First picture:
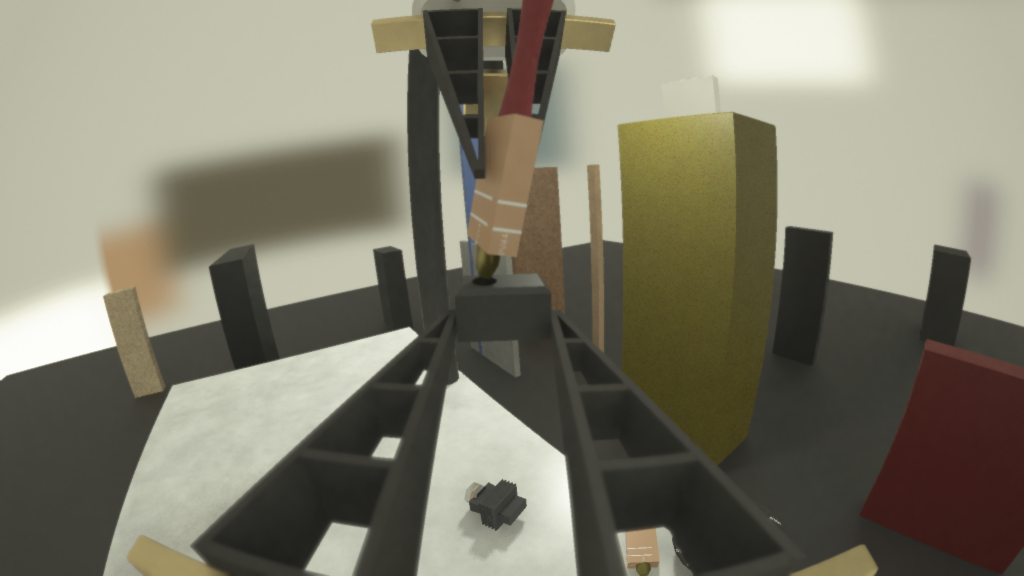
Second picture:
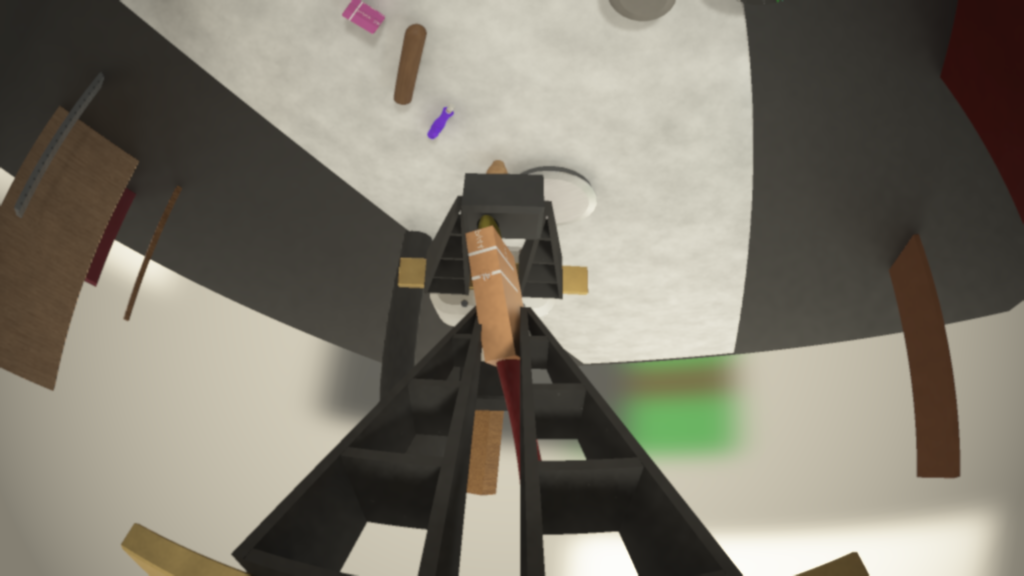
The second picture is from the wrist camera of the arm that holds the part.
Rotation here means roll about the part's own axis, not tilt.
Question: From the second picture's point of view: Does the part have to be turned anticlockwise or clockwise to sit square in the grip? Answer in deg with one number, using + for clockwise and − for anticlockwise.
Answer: 16
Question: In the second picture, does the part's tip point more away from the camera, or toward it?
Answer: Away
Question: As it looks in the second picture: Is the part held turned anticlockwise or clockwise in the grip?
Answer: Anticlockwise
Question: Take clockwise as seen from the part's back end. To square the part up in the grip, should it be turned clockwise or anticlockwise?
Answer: Clockwise
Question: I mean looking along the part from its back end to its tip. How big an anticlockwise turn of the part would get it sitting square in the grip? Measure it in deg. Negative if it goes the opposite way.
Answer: -16
